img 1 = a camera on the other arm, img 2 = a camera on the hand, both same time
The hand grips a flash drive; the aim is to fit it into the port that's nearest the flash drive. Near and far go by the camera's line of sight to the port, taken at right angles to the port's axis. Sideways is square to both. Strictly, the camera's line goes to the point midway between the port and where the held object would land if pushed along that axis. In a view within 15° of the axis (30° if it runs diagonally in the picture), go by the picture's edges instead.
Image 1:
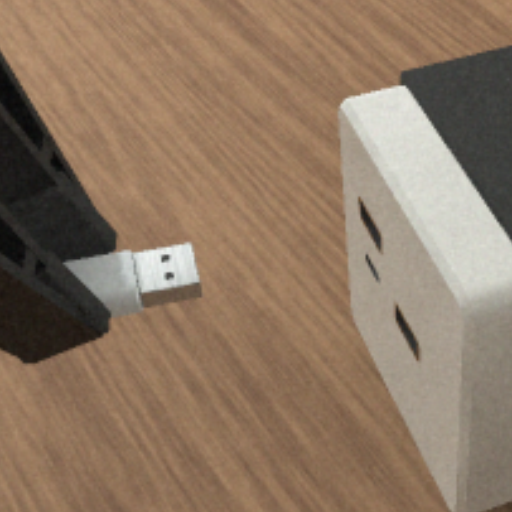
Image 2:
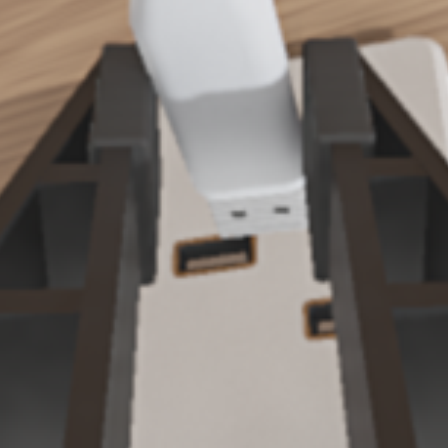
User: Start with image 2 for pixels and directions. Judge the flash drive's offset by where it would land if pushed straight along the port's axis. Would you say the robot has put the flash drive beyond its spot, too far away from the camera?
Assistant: No

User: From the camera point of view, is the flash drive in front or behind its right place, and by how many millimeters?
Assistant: In front, 2.4 mm

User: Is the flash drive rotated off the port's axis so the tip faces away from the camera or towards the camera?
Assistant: Away

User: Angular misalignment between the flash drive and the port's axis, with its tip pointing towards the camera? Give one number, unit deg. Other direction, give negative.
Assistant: -3

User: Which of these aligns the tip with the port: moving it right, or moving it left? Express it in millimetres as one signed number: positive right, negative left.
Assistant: 3.8

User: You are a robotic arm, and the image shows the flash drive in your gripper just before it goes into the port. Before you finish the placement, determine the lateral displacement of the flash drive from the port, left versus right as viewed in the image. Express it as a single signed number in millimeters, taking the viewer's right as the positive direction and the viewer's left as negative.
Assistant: -3.8 mm

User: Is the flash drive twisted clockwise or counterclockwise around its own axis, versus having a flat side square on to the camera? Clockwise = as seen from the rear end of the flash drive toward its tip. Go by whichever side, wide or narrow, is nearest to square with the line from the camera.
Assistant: Clockwise

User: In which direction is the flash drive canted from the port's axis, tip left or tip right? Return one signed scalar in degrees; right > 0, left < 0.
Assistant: -6

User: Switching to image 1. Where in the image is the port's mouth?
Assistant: (370, 225)

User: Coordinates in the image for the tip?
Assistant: (197, 269)

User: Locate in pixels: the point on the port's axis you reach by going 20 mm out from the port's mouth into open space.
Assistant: (282, 250)

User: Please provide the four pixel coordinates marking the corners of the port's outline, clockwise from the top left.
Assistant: (359, 198), (380, 235), (381, 252), (360, 216)

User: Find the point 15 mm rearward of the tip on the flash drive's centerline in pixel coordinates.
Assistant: (122, 283)

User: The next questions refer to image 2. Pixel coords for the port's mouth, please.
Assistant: (349, 315)

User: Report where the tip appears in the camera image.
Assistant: (266, 217)

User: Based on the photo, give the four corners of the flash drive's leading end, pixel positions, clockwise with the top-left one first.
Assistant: (219, 206), (312, 197), (314, 229), (220, 238)

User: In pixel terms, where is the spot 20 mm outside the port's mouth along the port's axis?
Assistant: (318, 254)

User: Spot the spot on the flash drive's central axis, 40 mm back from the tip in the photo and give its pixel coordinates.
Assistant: (209, 37)

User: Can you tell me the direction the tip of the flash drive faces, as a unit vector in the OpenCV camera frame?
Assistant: [0.19, 0.64, 0.75]

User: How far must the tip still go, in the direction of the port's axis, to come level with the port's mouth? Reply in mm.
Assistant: 38.7 mm

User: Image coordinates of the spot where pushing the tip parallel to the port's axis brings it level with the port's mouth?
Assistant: (334, 341)

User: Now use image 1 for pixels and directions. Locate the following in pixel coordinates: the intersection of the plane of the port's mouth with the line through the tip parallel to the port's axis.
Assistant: (374, 220)
